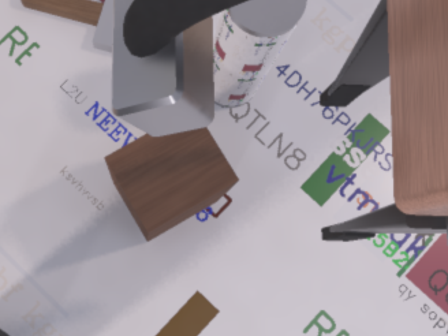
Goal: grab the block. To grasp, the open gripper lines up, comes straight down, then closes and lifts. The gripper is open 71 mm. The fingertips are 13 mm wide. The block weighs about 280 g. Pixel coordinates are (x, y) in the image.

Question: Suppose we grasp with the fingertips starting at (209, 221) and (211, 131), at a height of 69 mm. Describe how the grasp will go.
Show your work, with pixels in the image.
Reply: Way in: clear.
The fingers overlap it by 28 mm from their tips.
They meet a corner or a slope.
That's too steep for friction to hold.
Answer: It slips out as the fingers close.
